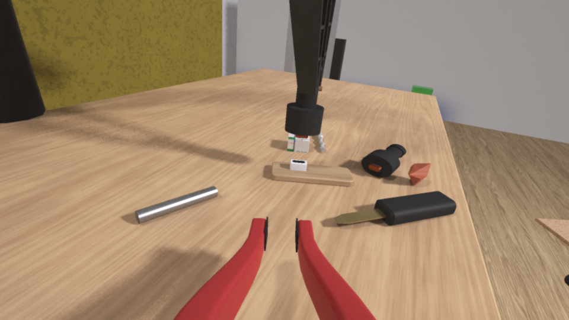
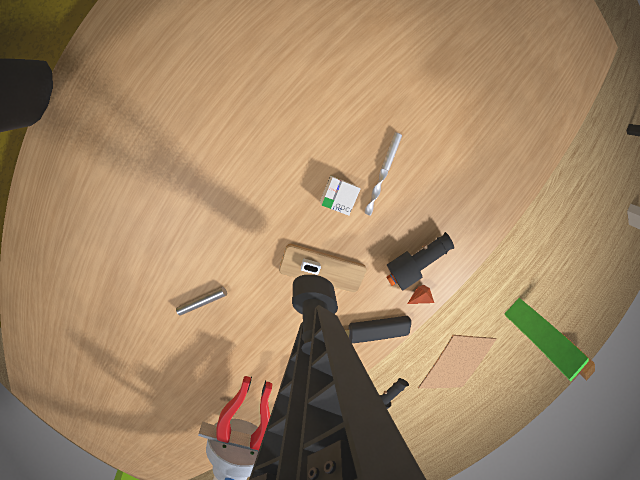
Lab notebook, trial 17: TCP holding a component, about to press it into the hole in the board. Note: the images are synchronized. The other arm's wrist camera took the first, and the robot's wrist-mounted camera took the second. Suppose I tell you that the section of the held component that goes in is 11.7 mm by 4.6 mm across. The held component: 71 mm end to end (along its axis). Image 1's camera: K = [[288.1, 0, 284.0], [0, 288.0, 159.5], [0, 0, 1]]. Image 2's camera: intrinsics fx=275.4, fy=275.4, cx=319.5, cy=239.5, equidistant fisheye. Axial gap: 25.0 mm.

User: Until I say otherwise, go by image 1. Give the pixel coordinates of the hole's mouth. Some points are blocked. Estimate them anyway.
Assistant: [298, 161]
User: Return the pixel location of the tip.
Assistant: [301, 137]
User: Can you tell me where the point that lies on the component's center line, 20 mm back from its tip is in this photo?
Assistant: [304, 116]
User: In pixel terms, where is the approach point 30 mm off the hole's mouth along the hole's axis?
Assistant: [302, 132]
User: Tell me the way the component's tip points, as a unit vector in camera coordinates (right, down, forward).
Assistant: [-0.09, 0.87, 0.49]
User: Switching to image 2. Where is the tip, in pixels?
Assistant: [313, 282]
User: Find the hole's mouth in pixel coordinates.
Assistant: [311, 268]
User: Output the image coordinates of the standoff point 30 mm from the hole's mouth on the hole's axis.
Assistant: [313, 285]
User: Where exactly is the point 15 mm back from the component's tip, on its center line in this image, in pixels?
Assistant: [314, 293]
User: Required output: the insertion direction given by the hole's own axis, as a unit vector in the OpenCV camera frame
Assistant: [-0.10, -0.34, 0.93]
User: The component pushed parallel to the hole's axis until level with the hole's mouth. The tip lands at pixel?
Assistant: [310, 268]
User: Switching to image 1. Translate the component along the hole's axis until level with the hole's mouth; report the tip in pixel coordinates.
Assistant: [298, 161]
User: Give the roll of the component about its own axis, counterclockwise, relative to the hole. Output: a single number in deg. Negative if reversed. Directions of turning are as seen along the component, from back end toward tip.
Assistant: 0
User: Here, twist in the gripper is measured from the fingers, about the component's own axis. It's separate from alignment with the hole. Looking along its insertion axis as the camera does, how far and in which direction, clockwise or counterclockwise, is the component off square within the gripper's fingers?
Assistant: It's 17° counterclockwise off square in the fingers.
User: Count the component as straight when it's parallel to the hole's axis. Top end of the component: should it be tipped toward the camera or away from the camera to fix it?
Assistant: away
